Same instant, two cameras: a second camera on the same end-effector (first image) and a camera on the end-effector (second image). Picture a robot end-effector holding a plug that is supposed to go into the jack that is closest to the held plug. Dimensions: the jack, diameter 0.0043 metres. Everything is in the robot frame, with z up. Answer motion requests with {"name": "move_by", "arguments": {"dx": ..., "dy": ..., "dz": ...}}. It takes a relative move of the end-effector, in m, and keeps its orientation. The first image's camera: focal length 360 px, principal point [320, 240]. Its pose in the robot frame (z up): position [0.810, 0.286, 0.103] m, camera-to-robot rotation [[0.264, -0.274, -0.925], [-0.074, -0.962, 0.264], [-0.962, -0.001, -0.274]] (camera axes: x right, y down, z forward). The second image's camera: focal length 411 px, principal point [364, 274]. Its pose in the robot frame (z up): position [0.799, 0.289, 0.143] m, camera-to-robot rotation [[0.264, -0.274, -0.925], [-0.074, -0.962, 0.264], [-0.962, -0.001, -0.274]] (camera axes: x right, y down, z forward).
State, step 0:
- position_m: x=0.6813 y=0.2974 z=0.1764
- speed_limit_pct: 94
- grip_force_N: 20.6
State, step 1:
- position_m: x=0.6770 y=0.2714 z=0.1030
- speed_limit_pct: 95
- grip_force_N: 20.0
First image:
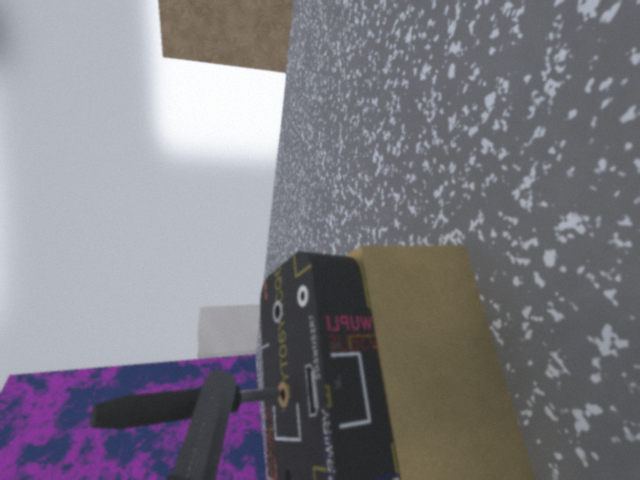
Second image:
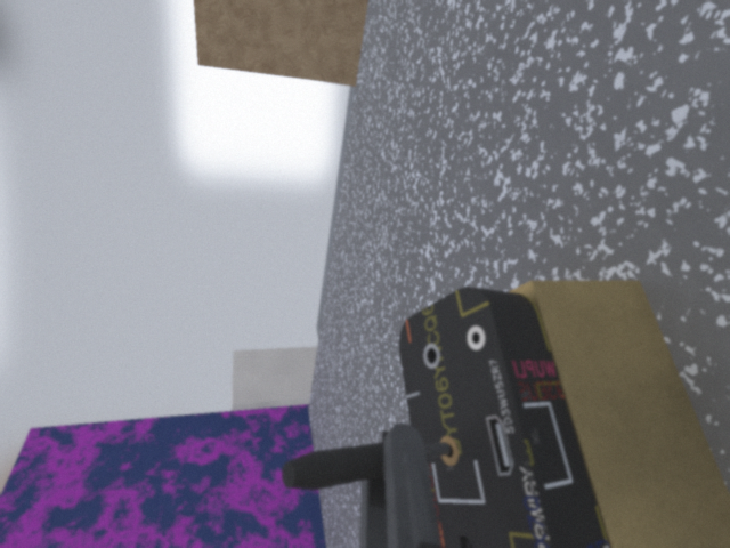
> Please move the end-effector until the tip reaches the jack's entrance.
{"name": "move_by", "arguments": {"dx": -0.0027, "dy": -0.0012, "dz": -0.0022}}

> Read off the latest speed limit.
95%

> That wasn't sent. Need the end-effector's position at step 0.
x=0.6813 y=0.2974 z=0.1764
